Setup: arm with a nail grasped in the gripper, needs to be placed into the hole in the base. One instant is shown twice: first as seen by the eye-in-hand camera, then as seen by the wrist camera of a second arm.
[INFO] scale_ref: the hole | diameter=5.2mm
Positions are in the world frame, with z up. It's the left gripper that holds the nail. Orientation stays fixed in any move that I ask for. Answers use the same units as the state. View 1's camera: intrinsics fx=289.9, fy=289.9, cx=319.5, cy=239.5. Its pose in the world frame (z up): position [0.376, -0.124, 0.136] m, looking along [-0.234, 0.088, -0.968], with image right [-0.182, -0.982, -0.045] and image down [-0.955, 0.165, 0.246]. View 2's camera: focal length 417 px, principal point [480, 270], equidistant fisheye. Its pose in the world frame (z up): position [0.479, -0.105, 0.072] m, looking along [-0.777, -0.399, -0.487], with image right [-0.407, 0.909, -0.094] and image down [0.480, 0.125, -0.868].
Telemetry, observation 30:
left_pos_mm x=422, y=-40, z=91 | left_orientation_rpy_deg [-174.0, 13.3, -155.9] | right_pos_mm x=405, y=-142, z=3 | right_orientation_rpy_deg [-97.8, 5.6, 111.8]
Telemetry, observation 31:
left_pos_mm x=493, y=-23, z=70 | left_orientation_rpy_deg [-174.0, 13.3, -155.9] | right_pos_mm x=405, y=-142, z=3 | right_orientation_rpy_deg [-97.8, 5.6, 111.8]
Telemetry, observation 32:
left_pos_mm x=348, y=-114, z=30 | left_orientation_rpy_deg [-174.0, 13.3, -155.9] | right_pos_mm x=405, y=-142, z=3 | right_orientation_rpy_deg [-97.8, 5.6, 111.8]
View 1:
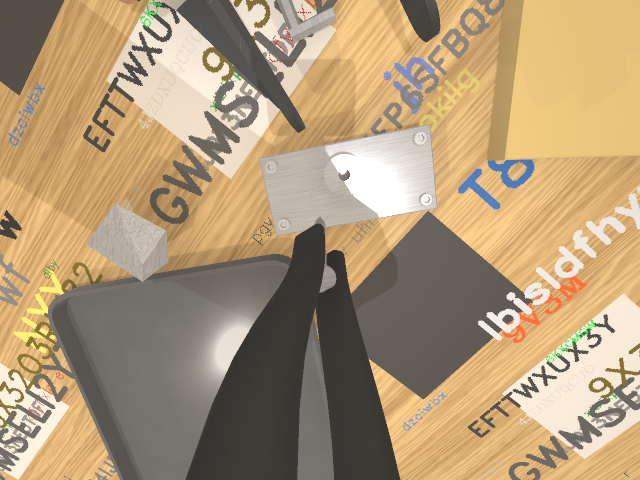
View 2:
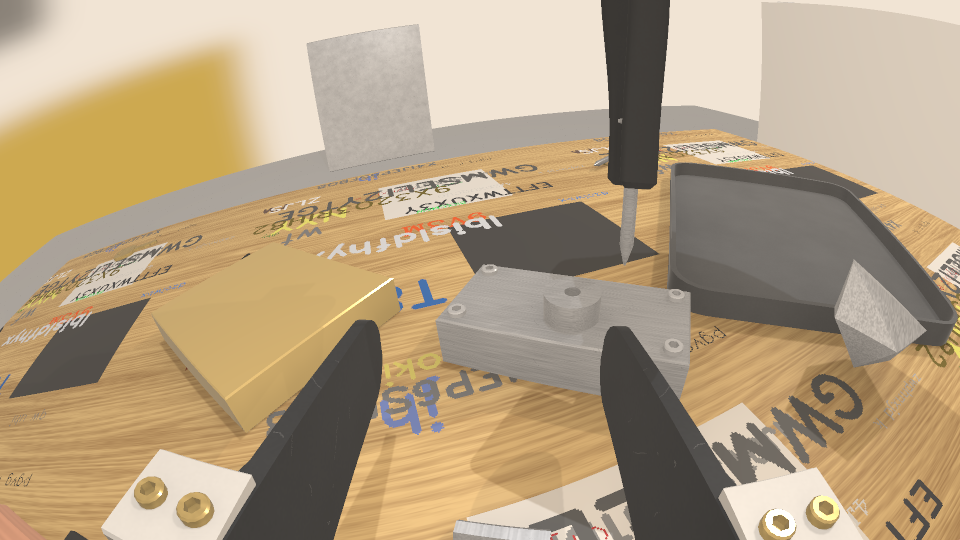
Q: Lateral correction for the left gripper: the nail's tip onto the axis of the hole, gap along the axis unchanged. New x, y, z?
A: x=365, y=-128, z=30

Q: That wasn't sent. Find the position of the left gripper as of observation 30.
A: x=422, y=-40, z=91

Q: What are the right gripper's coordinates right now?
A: x=405, y=-142, z=3
